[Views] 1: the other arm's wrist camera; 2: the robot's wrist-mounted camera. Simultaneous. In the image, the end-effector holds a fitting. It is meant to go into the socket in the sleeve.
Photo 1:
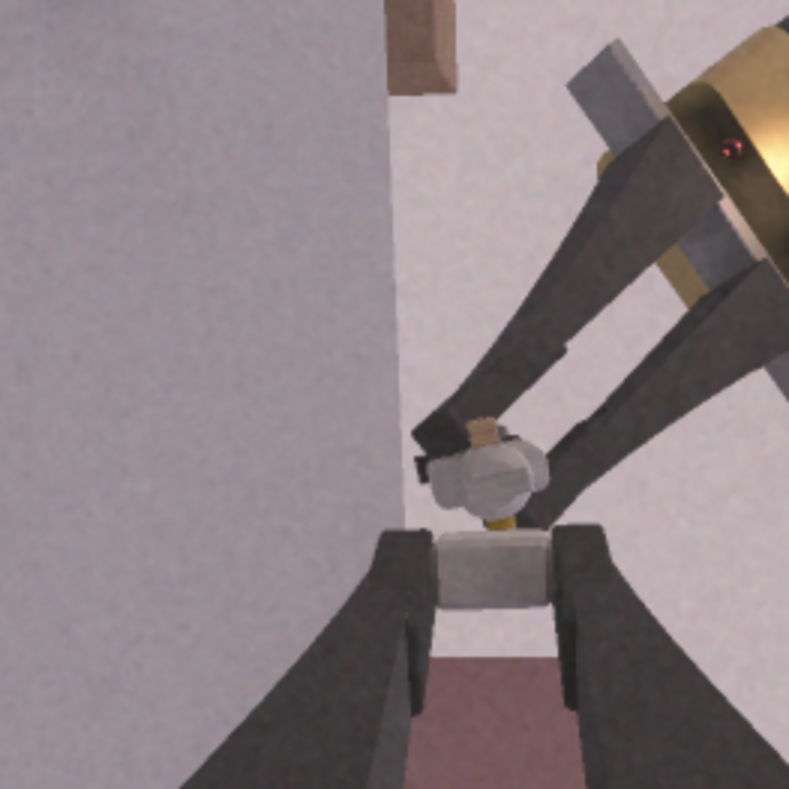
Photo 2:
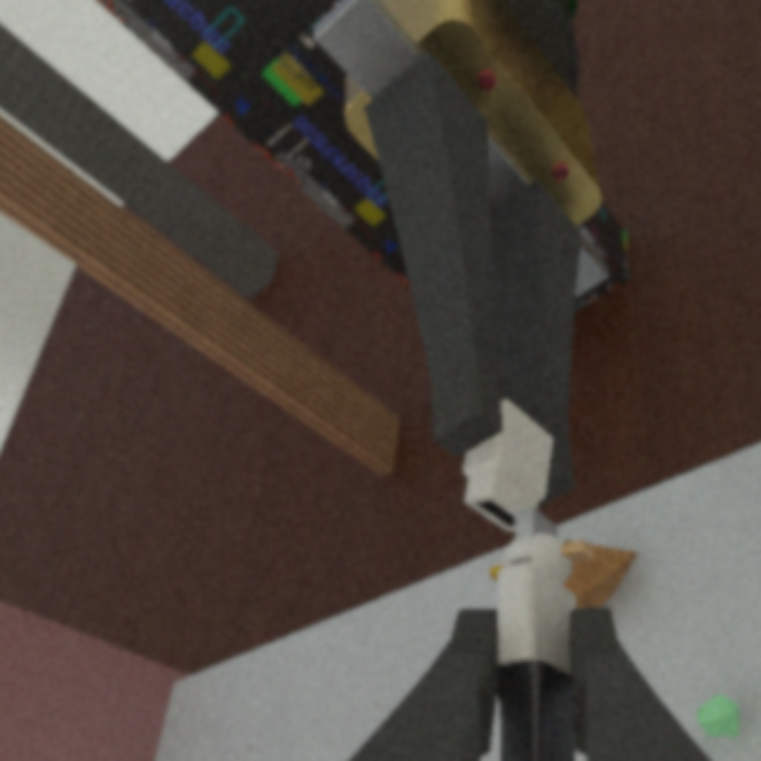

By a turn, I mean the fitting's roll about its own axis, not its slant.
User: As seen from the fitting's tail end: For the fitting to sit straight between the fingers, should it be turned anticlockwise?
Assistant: no
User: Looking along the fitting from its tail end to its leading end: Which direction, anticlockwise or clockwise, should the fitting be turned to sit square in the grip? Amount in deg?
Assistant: 27 degrees clockwise
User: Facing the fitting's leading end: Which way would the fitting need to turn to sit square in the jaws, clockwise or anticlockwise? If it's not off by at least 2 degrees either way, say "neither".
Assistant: anticlockwise
